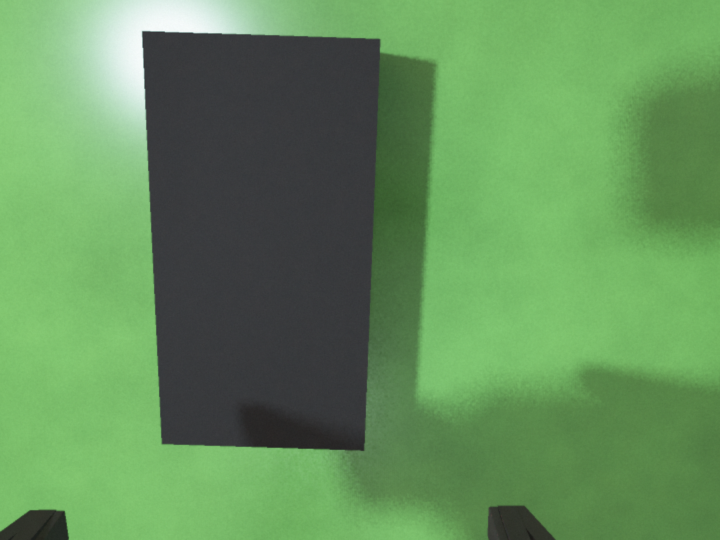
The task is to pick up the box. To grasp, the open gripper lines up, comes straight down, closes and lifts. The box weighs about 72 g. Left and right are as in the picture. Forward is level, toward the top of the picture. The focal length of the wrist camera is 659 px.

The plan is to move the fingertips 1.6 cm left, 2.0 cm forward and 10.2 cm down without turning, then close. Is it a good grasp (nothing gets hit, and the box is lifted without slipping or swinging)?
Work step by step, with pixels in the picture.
Open fingertips: [152, 262] and [380, 259]
Their height above the table: 1.2 cm
Way in: clear.
The fingers overlap it by 3.5 cm from their tips.
Width at the pads: 5.5 cm
Once gripped, the pads press on it head-on.
Weight: about 72 g
Center of mass: [274, 238], 1.0 cm horizontally from the middle of where it's gripped
The pads can hold that.
Answer: Yes.

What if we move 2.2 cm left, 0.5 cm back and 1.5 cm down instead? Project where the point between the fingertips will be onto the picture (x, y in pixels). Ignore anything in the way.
[173, 493]

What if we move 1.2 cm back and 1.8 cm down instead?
[290, 519]

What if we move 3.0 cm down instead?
[294, 435]

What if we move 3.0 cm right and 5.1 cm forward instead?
[470, 224]
